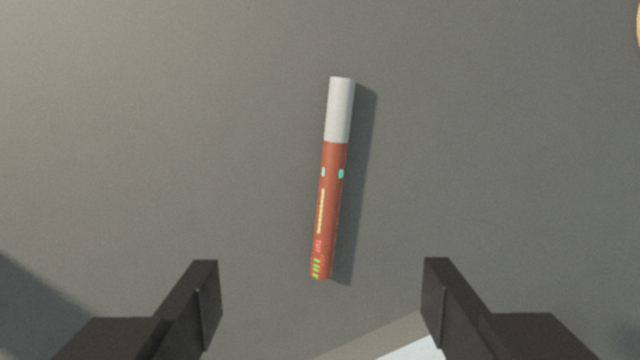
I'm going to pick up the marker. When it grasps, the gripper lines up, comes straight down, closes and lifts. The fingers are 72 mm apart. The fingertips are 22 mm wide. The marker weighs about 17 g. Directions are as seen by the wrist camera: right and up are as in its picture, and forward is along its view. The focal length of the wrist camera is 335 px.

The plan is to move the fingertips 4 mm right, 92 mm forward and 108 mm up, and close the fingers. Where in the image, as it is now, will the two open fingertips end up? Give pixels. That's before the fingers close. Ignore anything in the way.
(270, 70) and (384, 68)

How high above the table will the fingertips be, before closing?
8 mm

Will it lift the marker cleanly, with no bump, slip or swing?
Yes

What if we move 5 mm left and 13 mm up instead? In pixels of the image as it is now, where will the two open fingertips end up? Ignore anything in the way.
(205, 252) and (406, 250)

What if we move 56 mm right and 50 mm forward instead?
(360, 255) and (501, 254)
